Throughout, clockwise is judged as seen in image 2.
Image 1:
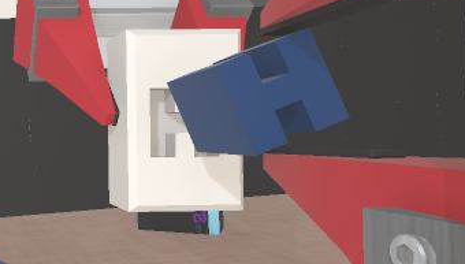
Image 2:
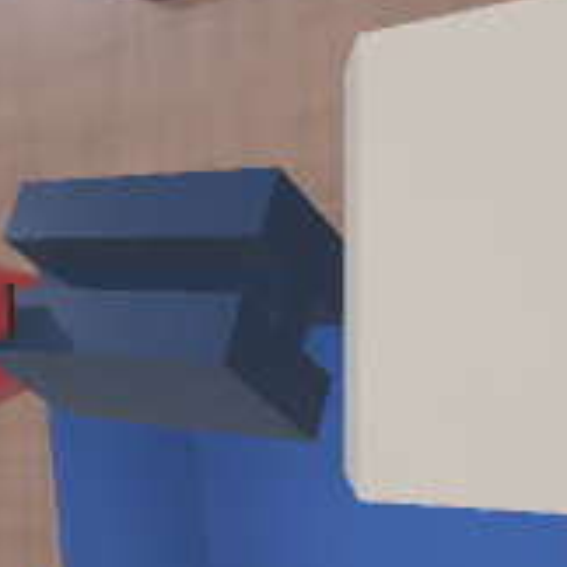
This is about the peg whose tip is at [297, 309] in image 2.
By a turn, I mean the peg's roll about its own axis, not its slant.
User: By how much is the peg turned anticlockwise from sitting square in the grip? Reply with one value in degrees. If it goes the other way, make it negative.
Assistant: -22
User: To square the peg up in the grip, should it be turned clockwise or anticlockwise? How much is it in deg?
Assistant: 22° anticlockwise
